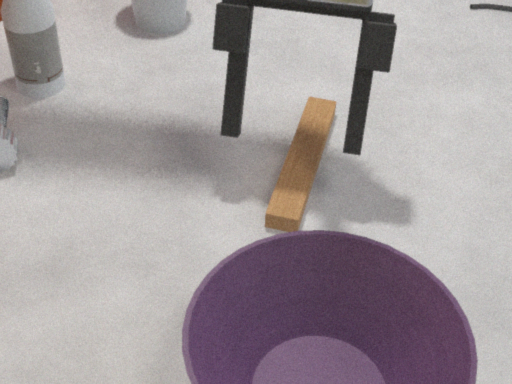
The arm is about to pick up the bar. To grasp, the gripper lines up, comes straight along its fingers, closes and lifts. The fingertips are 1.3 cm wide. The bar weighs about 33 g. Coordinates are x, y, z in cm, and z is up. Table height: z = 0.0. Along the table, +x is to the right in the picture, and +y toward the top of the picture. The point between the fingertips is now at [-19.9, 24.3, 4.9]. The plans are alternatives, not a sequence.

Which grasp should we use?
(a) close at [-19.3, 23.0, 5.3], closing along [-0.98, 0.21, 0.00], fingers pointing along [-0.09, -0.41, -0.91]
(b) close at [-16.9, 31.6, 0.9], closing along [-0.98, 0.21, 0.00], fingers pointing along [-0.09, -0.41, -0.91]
(b)
